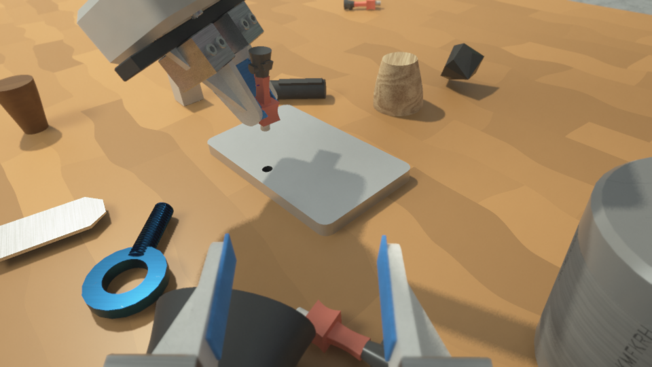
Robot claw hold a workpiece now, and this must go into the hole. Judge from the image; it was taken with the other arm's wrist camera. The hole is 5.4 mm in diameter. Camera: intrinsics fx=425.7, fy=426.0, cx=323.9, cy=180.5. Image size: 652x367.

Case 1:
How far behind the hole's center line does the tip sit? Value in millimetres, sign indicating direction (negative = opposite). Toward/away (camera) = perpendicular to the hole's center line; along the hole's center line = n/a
-1.8
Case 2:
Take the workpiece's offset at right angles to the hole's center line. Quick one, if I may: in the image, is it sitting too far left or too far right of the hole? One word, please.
right
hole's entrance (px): (267, 169)
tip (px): (265, 129)
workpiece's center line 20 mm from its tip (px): (263, 93)
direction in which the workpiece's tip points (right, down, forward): [-0.03, 0.79, 0.61]
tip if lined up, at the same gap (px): (259, 128)
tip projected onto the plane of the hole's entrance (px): (272, 170)
